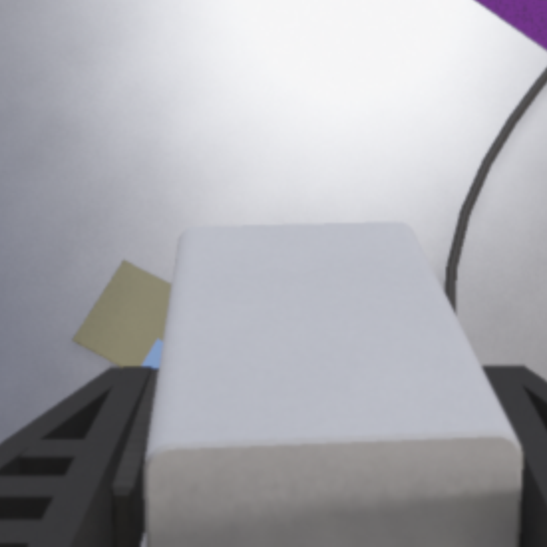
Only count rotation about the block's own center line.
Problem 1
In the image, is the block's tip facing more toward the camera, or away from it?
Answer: Away
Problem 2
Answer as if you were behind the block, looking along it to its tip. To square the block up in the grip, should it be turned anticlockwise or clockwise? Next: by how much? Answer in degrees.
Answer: 0°
